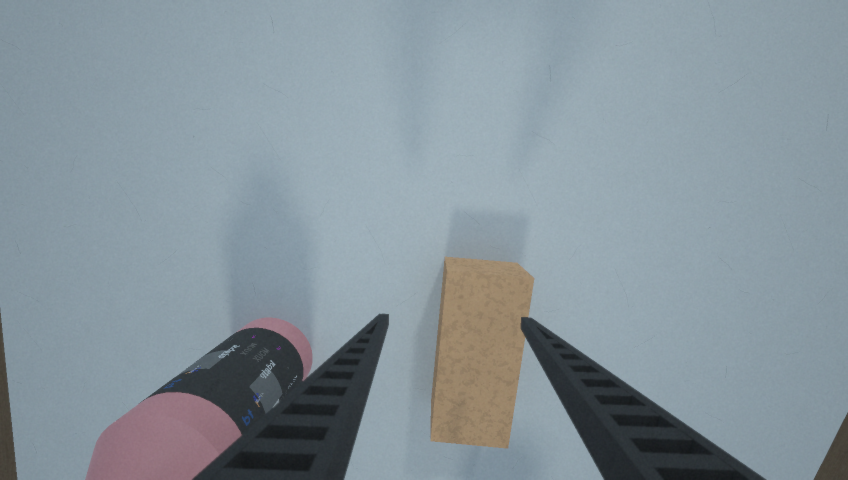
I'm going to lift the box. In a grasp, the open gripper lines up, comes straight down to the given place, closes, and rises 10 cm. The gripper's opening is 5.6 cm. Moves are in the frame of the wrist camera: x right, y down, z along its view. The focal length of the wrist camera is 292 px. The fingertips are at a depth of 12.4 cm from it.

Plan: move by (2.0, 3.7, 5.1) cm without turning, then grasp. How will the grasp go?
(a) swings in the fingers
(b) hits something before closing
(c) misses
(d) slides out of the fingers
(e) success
e

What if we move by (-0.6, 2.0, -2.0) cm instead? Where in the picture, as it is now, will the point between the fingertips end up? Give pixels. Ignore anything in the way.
(444, 391)

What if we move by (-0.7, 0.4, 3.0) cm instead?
(434, 313)

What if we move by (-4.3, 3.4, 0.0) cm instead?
(353, 400)

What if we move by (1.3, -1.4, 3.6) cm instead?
(470, 276)

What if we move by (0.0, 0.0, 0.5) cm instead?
(453, 318)

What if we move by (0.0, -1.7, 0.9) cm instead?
(452, 277)

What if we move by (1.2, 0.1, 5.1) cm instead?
(465, 299)

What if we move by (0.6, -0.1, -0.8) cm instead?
(472, 324)
